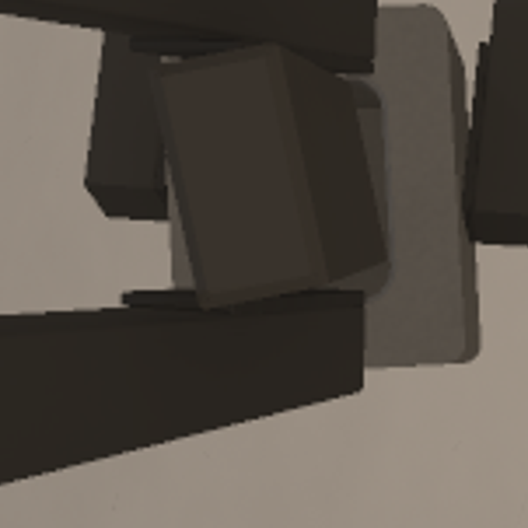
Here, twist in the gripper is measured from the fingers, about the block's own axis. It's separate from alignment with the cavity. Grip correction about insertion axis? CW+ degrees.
+14°
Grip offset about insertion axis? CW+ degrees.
-14°
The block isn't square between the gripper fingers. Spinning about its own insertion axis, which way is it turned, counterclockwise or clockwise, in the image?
counterclockwise
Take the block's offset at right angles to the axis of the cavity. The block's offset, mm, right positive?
3.3 mm
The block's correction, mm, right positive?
-3.3 mm
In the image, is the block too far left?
No
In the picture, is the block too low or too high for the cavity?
It's too low in the picture.
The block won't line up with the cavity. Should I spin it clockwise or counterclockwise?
Spin it 8° clockwise.
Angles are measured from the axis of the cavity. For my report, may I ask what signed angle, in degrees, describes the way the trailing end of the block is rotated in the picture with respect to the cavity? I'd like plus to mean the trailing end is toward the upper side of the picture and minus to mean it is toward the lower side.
-5°
